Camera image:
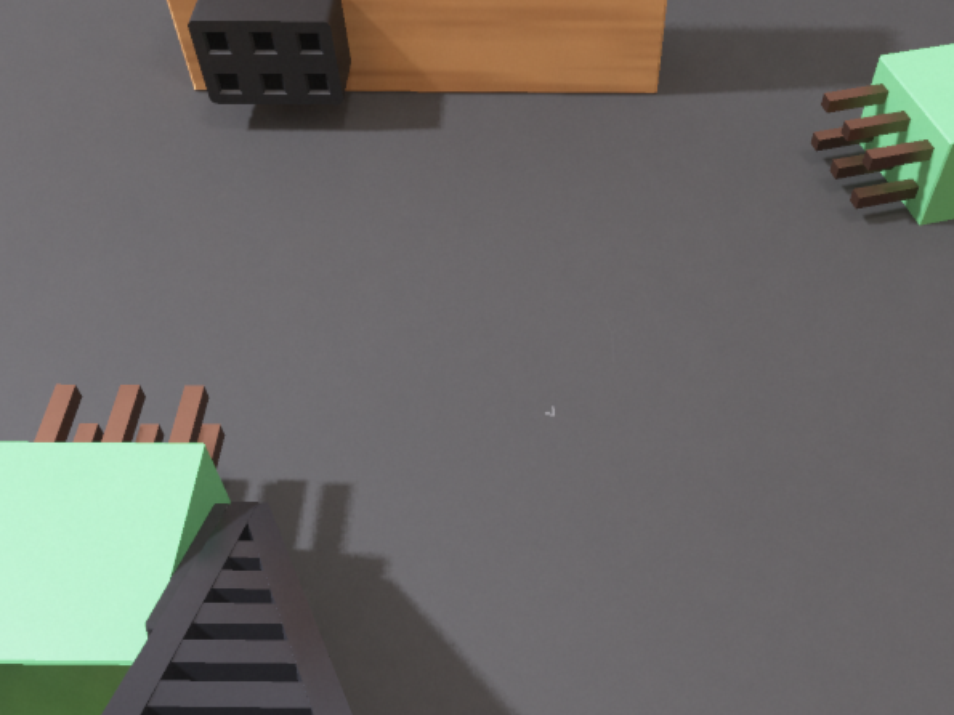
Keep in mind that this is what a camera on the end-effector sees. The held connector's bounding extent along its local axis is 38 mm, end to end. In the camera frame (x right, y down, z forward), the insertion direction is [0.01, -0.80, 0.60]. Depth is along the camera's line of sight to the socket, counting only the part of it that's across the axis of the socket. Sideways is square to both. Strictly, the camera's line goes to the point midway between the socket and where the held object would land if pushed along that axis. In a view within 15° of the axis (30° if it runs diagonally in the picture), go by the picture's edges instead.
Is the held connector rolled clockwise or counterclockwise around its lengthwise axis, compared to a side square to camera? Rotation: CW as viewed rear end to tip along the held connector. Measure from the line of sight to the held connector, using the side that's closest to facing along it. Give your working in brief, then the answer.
Across its tip, its midline runs from (71, 410) to (214, 411)
Square to the camera, that would run from (67, 389) to (215, 430)
So it's rolled about 27° counterclockwise
So: Counterclockwise
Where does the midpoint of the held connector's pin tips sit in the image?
(143, 410)
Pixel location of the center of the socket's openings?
(268, 64)
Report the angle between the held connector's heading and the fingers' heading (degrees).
27 degrees
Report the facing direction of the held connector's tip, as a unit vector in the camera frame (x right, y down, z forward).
[0.01, -0.80, 0.60]
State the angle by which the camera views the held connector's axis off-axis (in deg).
55 degrees
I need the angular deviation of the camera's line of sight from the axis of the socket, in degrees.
36 degrees
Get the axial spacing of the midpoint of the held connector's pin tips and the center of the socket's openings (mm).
77.8 mm
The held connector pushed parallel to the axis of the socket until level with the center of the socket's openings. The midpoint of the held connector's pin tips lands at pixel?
(253, 60)
